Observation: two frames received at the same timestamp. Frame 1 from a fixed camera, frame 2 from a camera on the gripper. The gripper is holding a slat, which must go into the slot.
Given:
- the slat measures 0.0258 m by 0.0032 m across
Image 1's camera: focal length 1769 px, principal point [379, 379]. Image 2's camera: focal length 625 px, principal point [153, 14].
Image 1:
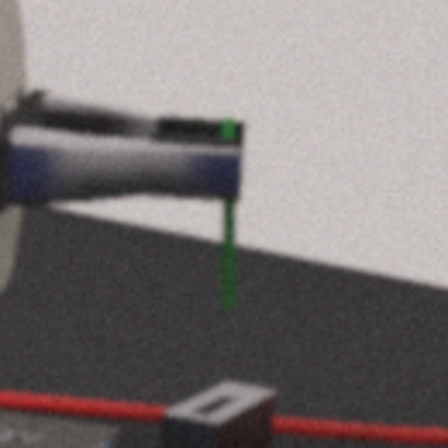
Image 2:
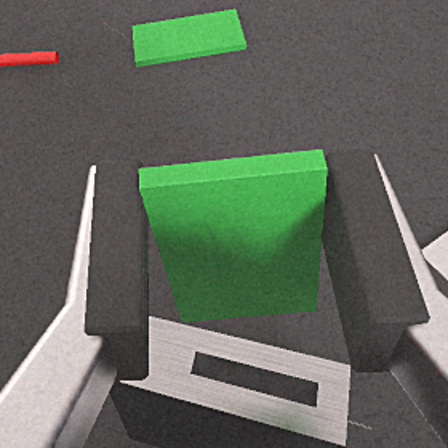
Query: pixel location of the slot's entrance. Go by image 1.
[215, 405]
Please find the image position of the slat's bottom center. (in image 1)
[229, 302]
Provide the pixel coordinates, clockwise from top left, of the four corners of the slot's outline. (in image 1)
[190, 412], [222, 396], [239, 398], [207, 415]
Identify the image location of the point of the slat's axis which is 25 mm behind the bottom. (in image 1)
[229, 211]
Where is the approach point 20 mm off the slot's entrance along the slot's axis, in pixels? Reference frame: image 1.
[222, 335]
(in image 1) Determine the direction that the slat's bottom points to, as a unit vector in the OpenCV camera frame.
[-0.01, 0.98, 0.18]
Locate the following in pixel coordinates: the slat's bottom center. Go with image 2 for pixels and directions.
[247, 308]
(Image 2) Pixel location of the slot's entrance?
[253, 378]
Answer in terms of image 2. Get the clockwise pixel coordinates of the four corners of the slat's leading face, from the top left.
[181, 305], [313, 294], [316, 311], [182, 322]
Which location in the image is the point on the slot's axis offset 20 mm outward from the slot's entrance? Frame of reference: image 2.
[248, 335]
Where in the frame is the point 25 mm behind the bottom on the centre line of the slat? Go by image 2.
[240, 250]
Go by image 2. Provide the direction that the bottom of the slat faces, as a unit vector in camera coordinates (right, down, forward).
[0.15, 0.71, 0.69]
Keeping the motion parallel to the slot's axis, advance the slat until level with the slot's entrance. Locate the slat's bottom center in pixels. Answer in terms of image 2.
[254, 373]
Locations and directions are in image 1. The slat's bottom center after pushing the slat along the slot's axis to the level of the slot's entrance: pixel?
[218, 406]
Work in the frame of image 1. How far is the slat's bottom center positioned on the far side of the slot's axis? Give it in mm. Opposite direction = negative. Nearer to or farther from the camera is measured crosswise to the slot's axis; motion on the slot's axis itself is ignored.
-0.3
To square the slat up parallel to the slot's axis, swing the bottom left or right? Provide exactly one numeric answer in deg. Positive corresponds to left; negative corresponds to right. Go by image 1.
6
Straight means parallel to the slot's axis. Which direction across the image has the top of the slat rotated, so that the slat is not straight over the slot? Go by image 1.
Left
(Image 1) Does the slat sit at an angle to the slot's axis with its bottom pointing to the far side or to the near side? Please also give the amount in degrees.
1° to the near side
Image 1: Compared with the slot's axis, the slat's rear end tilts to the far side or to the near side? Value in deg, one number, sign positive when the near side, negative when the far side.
-1
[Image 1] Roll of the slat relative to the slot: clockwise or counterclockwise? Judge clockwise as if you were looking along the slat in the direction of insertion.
Counterclockwise
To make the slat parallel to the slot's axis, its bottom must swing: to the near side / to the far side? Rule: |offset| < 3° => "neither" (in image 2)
Near side
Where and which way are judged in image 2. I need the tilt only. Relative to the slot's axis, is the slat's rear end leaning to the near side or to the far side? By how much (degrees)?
6° to the near side
